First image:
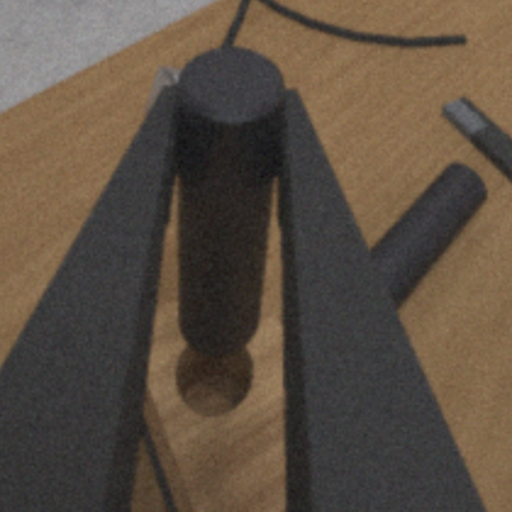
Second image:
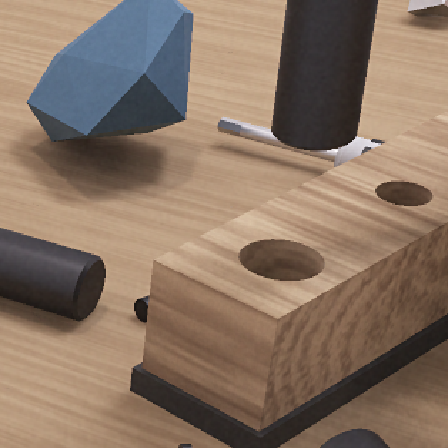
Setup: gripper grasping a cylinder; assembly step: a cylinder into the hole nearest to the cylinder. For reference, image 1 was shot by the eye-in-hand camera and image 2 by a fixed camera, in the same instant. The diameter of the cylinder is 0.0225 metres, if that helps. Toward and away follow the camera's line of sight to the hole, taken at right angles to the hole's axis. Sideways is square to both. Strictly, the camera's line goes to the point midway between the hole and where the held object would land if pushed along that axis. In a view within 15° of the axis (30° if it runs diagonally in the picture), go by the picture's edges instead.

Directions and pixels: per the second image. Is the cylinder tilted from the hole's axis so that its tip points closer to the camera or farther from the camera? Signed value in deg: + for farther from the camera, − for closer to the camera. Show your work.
Tip at [313, 135]
30 mm back along its center line: [327, 30]
If it were straight, that would be at [330, 31]
The difference has a component of 0.6 px farther from the camera
At about 1.39 px/mm, that's 0.6 / 1.39 = 0.4 mm
Its upper end leans asin(0.4 / 30) = 1° that way, so its tip points closer to the camera
Answer: -1

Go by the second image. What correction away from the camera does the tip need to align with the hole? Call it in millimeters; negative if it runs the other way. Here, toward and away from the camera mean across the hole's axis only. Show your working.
The second image: tip at [313, 135], hole at [281, 259]
The first image: tip at [219, 315], hole at [214, 371]
Let g be the gap along the axis, d the offset away from the second image's camera, and s the offset to the right in the second image
s ≈ 2.9 mm
In the second image it looks 34.6 mm out along the axis: 0.87 g + 0.49 d = 34.6
In the first image it looks 1.1 mm across the axis (right is positive): 0.85 d - 0.53 s = 1.1
Solving: g = 38.0 mm, d = 3.1 mm
Answer: -3.1
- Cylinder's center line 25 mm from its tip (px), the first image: [222, 259]
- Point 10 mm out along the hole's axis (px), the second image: [286, 229]
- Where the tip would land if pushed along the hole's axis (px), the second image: [292, 255]
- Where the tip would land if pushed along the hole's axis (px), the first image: [218, 386]

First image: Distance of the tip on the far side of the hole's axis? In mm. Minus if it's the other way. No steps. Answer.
-4.1

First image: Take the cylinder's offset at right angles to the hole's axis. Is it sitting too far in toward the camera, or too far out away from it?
Too far in toward the camera

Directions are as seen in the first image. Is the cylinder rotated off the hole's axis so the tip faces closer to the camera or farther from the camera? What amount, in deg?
1° closer

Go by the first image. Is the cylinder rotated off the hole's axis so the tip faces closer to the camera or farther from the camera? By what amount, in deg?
1° closer

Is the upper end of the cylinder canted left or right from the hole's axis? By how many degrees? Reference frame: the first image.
1° right
